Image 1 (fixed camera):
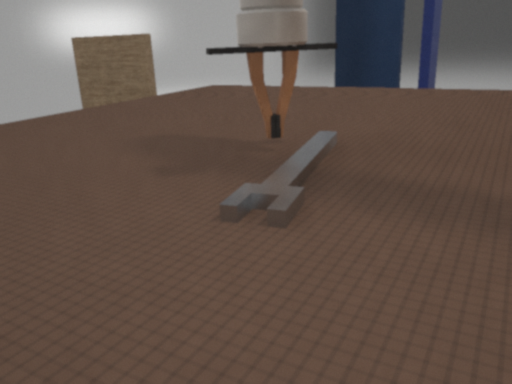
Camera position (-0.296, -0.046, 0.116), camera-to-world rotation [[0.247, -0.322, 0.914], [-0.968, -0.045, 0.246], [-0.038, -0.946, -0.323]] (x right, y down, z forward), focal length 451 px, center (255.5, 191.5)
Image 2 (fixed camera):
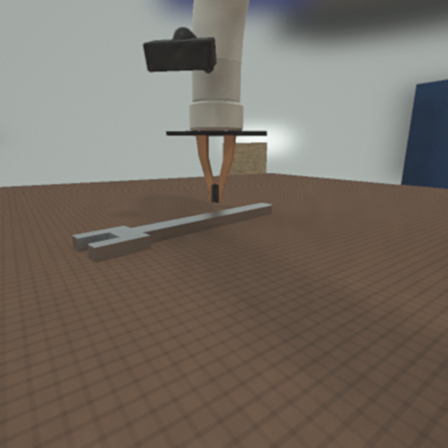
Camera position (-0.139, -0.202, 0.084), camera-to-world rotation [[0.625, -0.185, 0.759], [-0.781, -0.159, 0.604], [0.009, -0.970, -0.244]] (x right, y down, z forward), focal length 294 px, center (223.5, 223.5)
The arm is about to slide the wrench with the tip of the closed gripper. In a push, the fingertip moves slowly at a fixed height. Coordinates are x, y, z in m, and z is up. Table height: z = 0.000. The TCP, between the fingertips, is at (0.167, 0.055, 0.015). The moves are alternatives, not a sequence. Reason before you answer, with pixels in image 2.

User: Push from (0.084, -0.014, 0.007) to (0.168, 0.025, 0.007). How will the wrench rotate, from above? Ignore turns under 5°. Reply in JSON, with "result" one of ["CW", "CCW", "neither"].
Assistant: Center of mass: (191, 224)
Path: (215, 228) to (234, 210)
Looking along the push, its line passes 0.030 m right of the center of mass.
Pushing on the right turns it counterclockwise.
Answer: {"result": "CCW"}

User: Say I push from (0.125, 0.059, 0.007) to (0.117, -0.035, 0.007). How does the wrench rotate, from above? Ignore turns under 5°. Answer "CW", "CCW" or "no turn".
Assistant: Center of mass: (191, 224)
Path: (192, 211) to (250, 224)
Looking along the push, its line passes 0.041 m left of the center of mass.
Pushing on the left turns it clockwise.
Answer: CW
